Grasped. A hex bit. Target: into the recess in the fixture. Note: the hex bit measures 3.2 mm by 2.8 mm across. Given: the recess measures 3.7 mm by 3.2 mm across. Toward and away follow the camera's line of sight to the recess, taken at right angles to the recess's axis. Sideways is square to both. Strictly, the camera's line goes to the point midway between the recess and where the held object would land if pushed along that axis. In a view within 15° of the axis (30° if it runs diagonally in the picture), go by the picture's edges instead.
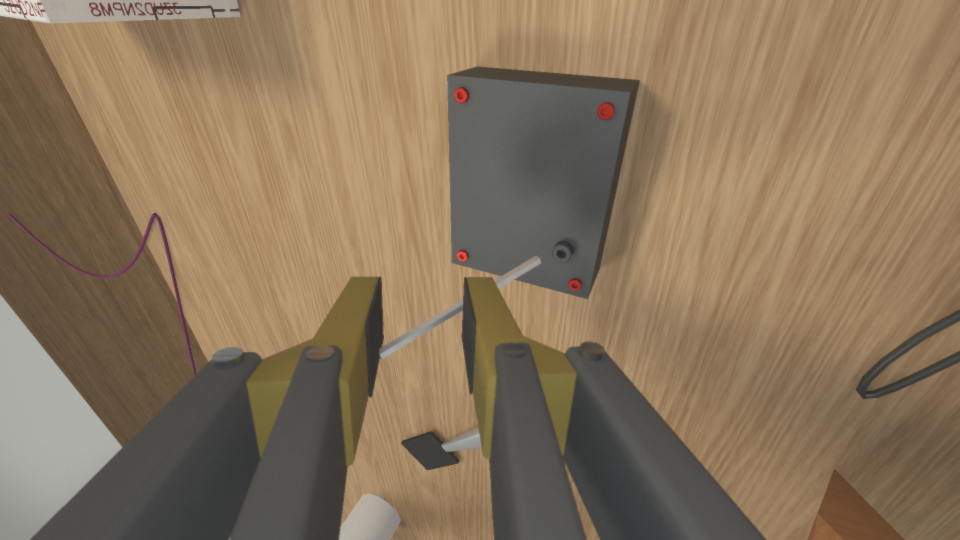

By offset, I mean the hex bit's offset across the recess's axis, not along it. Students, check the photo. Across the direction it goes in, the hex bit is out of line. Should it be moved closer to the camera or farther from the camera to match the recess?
Farther
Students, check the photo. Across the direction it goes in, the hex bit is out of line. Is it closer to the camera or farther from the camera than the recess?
Closer
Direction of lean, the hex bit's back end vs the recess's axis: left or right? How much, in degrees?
24° left
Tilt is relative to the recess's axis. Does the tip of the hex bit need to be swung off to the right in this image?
No.
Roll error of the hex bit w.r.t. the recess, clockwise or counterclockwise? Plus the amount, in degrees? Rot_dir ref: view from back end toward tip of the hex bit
Hard to tell from this view: probably between 9° counterclockwise and 39° counterclockwise. A closer look or another angle would help.
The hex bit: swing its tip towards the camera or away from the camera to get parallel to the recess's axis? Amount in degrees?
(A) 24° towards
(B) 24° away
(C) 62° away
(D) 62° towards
B
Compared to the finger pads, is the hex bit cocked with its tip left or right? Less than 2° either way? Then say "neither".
Right
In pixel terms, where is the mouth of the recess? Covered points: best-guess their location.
(561,254)
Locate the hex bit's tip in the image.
(538,259)
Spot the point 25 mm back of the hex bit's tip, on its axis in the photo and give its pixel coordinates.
(472,298)
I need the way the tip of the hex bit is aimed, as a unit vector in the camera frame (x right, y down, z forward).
[0.82, -0.47, 0.34]
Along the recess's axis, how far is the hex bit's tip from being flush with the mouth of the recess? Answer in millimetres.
16.4 mm
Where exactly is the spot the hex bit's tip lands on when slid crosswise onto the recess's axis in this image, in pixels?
(547,278)
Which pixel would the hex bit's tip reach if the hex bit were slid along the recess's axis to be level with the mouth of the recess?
(552,236)
